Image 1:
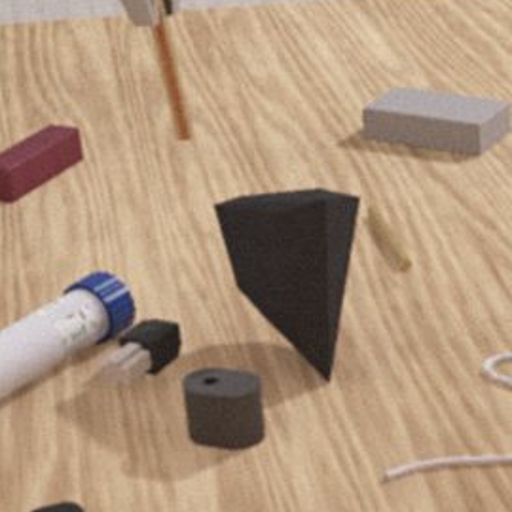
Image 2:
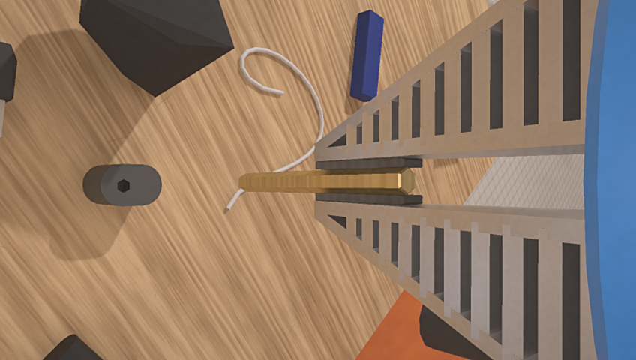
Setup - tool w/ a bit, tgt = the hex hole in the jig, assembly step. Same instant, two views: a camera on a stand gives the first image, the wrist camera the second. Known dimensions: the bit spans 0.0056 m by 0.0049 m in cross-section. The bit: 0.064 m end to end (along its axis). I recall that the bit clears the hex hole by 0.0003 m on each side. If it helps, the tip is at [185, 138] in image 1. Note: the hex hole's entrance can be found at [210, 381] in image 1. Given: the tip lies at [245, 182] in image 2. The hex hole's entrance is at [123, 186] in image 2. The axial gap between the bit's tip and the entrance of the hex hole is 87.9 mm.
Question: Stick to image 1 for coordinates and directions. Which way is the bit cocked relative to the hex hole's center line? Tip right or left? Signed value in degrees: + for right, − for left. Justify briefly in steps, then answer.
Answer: Tip at [185, 138]
30 mm back along its center line: [164, 47]
If it were straight, that would be at [175, 47]
The difference has a component of 11.4 px left
At about 3.27 px/mm, that's 11.4 / 3.27 = 3.5 mm
Its back end leans asin(3.5 / 30) = 7° that way, so its tip points right
Answer: 7
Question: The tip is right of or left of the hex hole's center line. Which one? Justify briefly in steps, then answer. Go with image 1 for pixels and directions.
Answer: Tip at [185, 138], hex hole at [210, 381]
Gap along the axis ≈ 87.9 mm
Pushed straight in, it lands at [212, 378]
Its miss has a component of 2.4 px right
Scale that way ≈ 2.95 px/mm
Offset = 2.4 / 2.95 = 0.8 mm
Answer: Right
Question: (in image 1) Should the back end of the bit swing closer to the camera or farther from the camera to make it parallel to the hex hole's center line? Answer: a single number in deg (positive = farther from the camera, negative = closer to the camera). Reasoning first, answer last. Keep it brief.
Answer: If it were straight, the bit would be seen about 71° from end-on
It's seen about 75° from end-on
Its back end leans 75 - 71 = 4° farther from the camera, so its tip points closer to the camera
Answer: -4
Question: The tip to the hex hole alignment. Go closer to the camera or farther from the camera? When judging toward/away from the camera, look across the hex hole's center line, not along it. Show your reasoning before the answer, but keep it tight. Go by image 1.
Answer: Image 1: tip at [185, 138], hex hole at [210, 381]
Image 2: tip at [245, 182], hex hole at [123, 186]
Let g be the gap along the axis, d the offset away from image 1's camera, and s the offset to the right in image 1
s ≈ 0.8 mm
In image 1 it looks 78.5 mm out along the axis: 0.88 g + 0.47 d = 78.5
In image 2 it looks -2.0 mm across the axis (down is positive): -0.87 d - 0.5 s = -2.0
Solving: g = 88.2 mm, d = 1.8 mm
Answer: Closer
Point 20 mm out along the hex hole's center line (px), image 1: [204, 329]
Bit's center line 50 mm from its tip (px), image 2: [358, 181]
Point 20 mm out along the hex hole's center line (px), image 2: [144, 186]
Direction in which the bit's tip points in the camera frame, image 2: [-0.62, 0.01, 0.79]
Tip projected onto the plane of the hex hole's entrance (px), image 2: [123, 181]
